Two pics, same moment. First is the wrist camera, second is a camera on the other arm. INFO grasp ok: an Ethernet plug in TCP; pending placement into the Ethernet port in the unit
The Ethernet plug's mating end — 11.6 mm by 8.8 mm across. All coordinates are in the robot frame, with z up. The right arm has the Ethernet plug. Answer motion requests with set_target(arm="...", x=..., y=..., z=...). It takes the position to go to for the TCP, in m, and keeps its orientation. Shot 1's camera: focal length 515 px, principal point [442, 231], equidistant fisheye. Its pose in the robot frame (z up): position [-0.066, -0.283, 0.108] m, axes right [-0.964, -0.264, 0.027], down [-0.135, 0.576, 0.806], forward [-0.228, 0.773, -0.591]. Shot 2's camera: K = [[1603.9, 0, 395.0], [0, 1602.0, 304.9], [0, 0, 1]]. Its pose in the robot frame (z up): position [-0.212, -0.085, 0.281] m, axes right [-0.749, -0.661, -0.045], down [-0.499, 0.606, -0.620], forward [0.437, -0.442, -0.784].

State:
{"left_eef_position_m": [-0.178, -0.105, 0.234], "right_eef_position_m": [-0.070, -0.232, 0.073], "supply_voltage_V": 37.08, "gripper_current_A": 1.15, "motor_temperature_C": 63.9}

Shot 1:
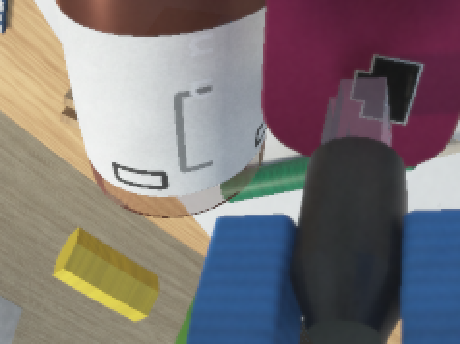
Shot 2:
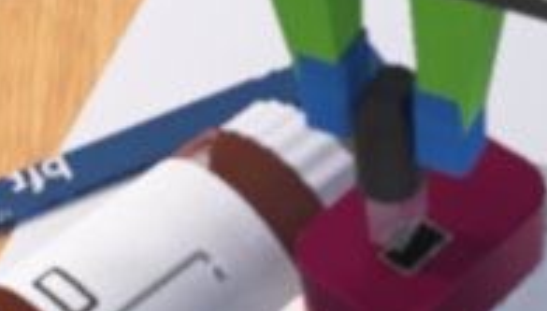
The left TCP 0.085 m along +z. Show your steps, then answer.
Now at [-0.178, -0.105, 0.234]
Move by [0.000, 0.000, 0.085]
x: -0.178 + 0.000 = -0.178
y: -0.105 + 0.000 = -0.105
z: 0.234 + 0.085 = 0.319
So: set_target(arm="left", x=-0.178, y=-0.105, z=0.319)

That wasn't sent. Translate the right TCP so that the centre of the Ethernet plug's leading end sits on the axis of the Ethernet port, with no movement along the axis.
set_target(arm="right", x=-0.073, y=-0.233, z=0.073)
